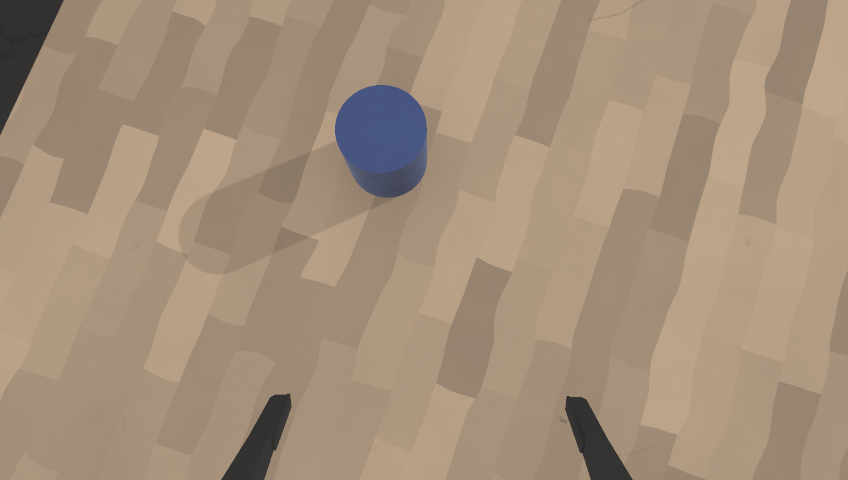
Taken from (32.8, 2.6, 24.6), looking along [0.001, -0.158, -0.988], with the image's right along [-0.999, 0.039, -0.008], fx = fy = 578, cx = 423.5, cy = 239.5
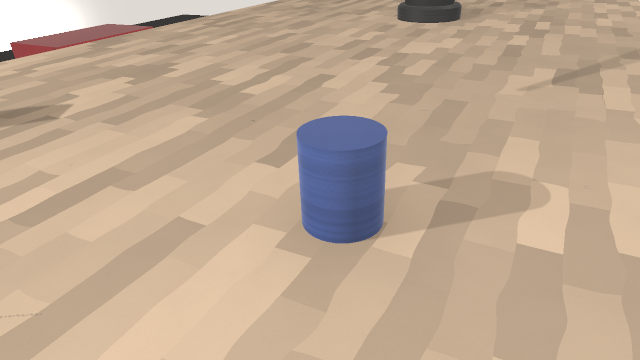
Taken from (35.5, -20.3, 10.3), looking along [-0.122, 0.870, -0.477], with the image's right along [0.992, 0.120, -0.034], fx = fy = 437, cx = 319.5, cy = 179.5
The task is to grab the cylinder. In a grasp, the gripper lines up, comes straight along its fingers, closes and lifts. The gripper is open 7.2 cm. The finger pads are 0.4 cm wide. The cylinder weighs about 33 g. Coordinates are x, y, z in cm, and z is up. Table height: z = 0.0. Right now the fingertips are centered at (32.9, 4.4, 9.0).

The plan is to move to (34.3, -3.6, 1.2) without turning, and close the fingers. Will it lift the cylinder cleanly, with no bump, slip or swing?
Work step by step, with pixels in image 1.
Open fingertips: (298, 183) and (471, 184)
Their height above the table: 1.2 cm
Way in: clear.
The fingers overlap it by 1.0 cm from their tips.
They meet a corner or a slope.
That's too steep for friction to hold.
Answer: No.

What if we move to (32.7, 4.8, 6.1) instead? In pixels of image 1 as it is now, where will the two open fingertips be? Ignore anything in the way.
(318, 403) and (550, 405)

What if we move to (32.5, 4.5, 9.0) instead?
(305, 403) and (580, 405)

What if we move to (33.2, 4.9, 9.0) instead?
(279, 420) and (555, 422)
